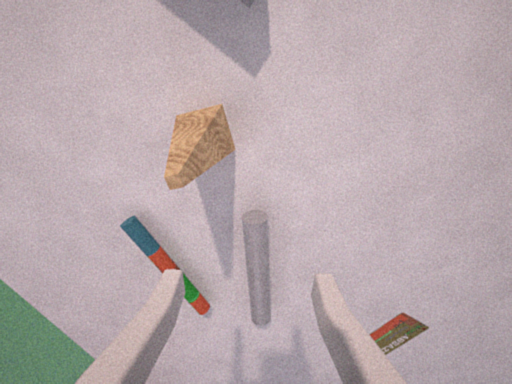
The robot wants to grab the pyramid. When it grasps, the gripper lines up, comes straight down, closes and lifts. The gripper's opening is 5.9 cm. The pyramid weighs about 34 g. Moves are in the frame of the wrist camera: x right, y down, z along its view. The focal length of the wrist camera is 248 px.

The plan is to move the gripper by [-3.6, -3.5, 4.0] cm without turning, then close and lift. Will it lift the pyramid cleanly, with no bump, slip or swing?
No

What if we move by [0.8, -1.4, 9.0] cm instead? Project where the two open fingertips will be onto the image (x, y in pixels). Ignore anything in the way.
[225, 225] and [297, 227]

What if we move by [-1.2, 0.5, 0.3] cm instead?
[159, 290] and [285, 293]

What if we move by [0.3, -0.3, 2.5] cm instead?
[201, 259] and [307, 262]

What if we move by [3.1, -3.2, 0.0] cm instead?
[251, 213] and [379, 217]

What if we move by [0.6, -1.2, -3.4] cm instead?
[171, 283] and [354, 287]

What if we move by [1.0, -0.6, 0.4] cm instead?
[207, 266] and [330, 269]
